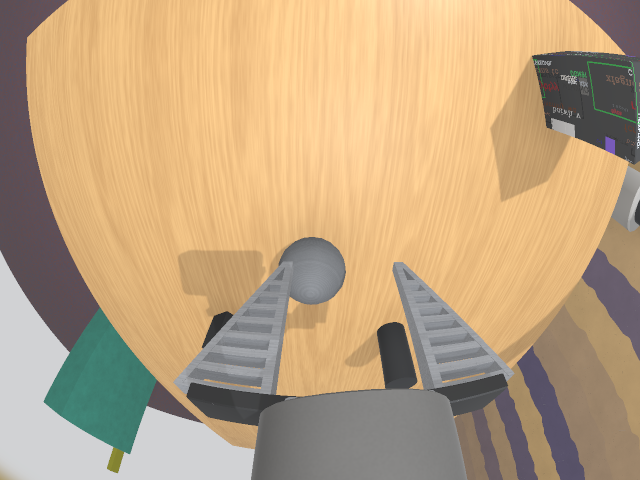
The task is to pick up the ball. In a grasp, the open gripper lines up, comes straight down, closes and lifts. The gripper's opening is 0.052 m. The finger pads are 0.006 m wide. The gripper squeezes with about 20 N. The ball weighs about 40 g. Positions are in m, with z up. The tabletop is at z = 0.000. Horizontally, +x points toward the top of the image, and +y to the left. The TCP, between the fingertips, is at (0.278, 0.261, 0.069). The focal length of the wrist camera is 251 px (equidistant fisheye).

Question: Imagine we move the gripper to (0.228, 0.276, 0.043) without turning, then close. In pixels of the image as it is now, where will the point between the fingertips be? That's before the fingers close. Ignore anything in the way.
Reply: (316, 297)

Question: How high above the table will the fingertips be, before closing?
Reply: 0.043 m

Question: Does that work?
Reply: No.
